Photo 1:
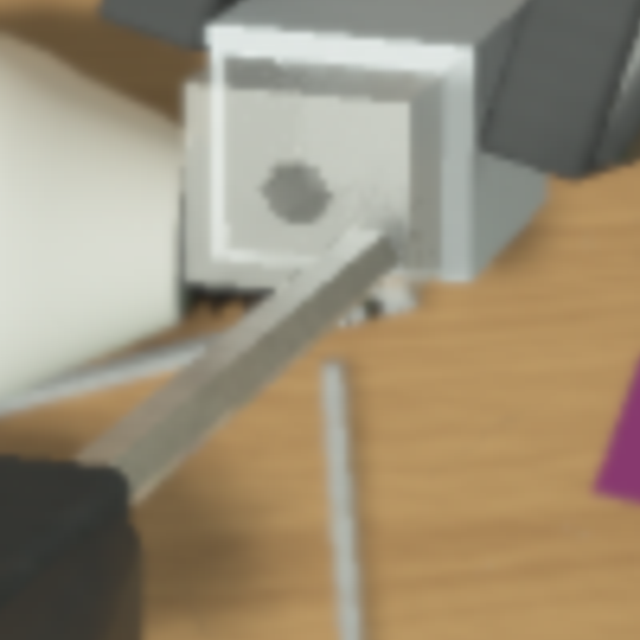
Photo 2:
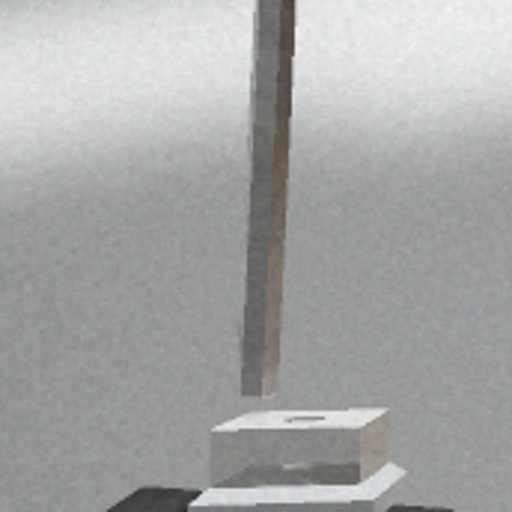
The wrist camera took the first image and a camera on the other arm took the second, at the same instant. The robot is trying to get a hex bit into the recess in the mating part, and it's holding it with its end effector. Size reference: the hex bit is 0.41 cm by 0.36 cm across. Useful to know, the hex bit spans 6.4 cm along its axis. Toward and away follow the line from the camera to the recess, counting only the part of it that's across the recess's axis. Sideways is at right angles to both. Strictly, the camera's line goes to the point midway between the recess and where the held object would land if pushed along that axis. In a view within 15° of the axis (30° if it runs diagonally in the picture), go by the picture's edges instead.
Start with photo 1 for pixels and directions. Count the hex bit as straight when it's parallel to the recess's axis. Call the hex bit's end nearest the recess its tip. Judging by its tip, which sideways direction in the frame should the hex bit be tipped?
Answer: Left
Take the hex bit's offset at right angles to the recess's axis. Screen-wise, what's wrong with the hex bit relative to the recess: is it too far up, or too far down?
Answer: It's too far down on the screen.
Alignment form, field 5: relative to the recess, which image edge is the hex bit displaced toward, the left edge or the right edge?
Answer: Right edge
